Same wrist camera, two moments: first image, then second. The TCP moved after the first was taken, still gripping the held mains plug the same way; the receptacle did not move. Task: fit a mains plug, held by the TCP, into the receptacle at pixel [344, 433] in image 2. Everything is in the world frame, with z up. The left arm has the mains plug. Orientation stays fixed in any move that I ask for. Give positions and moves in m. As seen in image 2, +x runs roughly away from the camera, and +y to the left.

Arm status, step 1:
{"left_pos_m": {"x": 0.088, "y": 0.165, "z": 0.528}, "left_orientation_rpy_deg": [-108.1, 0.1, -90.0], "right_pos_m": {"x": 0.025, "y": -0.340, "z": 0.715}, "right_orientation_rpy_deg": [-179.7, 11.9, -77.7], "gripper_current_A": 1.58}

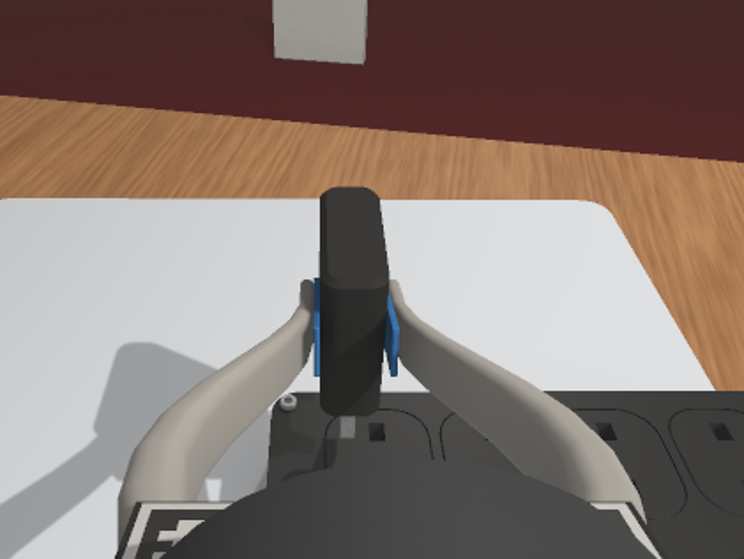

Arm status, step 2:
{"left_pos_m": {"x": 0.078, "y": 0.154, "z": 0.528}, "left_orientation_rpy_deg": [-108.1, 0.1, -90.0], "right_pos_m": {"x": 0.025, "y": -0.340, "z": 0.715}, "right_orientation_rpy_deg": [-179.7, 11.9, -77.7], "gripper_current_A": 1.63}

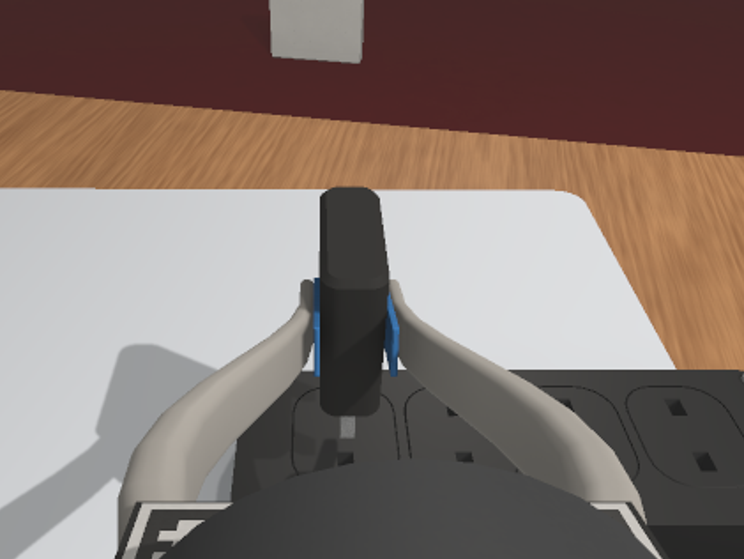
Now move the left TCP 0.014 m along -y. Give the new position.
{"x": 0.078, "y": 0.140, "z": 0.528}
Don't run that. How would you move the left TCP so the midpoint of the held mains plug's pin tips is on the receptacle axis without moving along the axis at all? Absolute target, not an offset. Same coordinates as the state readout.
{"x": 0.078, "y": 0.154, "z": 0.528}
